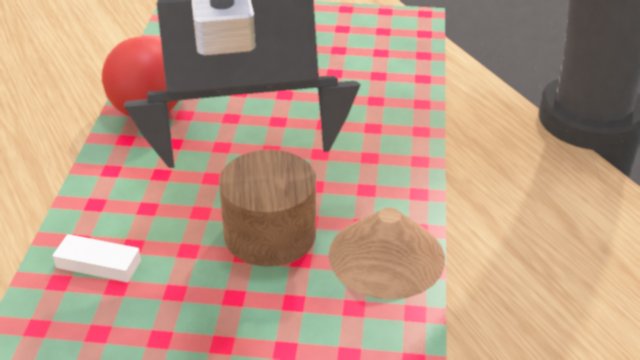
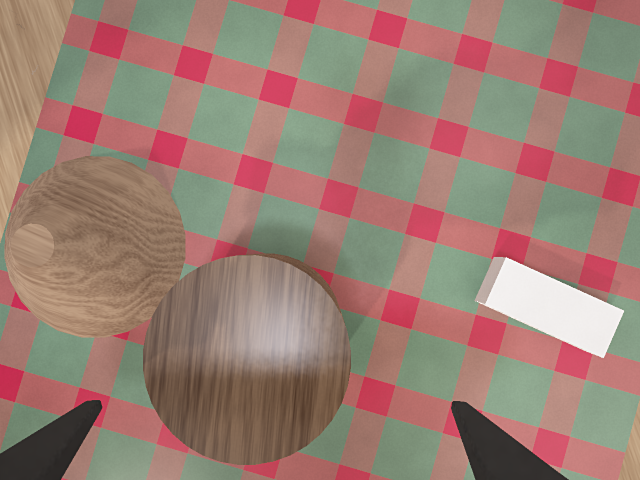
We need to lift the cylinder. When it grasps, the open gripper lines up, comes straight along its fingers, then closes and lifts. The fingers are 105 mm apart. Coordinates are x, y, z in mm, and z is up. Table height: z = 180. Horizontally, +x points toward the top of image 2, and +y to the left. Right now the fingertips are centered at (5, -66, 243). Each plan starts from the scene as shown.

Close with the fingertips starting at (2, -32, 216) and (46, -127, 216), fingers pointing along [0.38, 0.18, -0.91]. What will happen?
A finger hits the cylinder on the way in.

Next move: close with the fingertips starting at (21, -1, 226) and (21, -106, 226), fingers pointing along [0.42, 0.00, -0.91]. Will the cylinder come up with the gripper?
Yes.

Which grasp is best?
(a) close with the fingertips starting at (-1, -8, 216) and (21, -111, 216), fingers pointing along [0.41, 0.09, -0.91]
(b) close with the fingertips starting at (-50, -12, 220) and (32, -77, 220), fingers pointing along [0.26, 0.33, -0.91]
(a)

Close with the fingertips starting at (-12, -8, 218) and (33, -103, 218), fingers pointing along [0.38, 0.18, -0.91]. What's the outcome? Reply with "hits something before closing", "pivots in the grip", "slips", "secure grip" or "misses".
secure grip

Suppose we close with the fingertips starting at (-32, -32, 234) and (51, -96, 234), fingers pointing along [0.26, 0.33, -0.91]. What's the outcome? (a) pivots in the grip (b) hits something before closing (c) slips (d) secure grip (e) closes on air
e

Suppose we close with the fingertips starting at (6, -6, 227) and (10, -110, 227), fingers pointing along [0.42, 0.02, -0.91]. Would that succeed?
Yes.
